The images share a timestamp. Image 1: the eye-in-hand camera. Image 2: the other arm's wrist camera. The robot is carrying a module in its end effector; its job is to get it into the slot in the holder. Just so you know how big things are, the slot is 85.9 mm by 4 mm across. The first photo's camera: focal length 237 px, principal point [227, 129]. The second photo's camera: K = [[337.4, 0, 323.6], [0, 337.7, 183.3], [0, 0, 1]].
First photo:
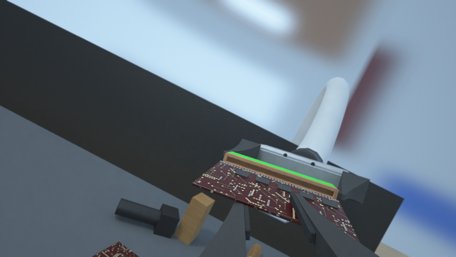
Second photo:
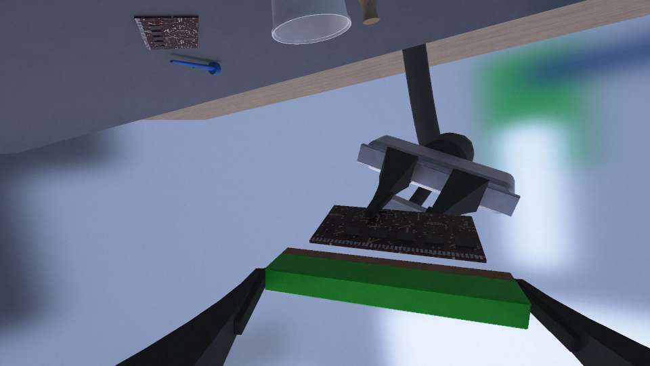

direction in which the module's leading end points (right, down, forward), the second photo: [-0.27, 0.29, -0.92]
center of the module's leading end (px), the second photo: [391, 251]
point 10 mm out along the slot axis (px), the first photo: [276, 177]
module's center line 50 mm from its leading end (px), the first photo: [270, 210]
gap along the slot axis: 22.2 mm
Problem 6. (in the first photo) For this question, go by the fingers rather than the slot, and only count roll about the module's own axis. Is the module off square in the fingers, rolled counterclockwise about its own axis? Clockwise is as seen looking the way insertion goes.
no
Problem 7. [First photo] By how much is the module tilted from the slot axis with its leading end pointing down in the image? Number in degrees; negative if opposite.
-8
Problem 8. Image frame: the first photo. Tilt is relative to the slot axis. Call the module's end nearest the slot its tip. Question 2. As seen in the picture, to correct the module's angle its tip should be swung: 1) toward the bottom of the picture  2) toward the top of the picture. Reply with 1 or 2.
1
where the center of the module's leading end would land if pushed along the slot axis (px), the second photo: [388, 269]
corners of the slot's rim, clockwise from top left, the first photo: [227, 156], [334, 192], [332, 197], [226, 161]
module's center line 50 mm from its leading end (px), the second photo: [399, 212]
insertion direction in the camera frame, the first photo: [0.23, 0.05, 0.97]
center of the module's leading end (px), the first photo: [275, 180]
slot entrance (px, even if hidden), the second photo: [389, 269]
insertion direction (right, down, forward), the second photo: [-0.26, 0.15, -0.95]
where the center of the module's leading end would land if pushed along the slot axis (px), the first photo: [276, 175]
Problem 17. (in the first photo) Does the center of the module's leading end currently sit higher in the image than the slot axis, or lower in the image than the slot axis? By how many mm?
higher, 0.1 mm
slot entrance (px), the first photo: [277, 175]
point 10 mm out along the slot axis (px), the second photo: [390, 260]
